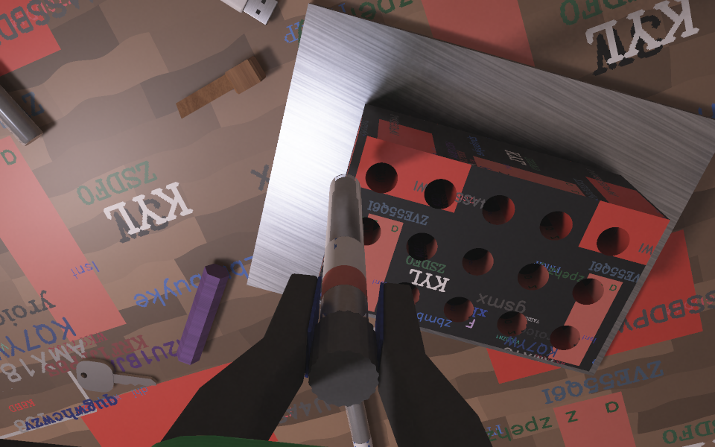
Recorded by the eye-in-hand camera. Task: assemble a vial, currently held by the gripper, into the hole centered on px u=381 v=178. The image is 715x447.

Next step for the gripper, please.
Swing the vial's tail end 4 degrees left, pivoting on its tip. Shift the vial 13 mm right and 1 mm away from the camera. Then guide it straight in.
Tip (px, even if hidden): (345, 187)
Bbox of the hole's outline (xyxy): [365, 162, 397, 193]
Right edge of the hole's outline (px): (397, 180)
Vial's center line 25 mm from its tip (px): (345, 215)
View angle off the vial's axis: 21 degrees
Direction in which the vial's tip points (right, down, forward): [-0.01, -0.41, 0.91]
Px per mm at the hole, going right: 2.5
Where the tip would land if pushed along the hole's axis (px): (348, 171)
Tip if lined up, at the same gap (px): (380, 194)
